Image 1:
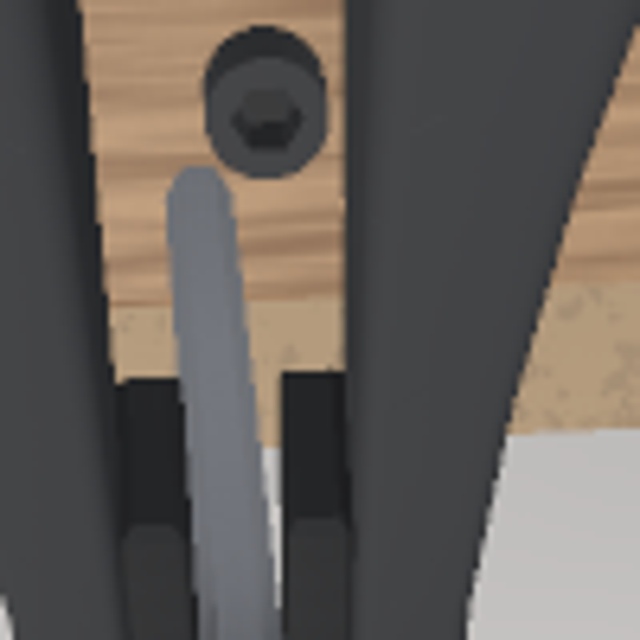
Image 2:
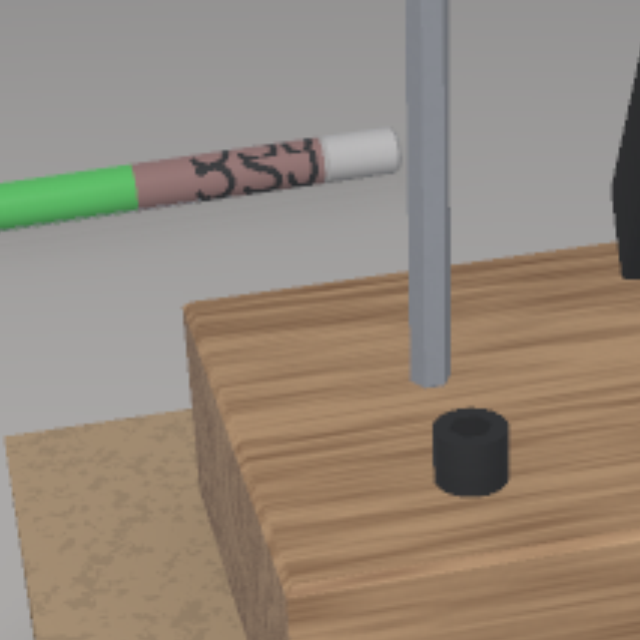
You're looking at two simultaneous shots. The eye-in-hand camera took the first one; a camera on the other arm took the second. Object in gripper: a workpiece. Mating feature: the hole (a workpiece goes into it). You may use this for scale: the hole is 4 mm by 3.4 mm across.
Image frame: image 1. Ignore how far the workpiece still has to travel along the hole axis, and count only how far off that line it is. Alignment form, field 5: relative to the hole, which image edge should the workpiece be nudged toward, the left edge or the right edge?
Right edge

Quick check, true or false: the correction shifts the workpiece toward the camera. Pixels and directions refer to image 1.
True
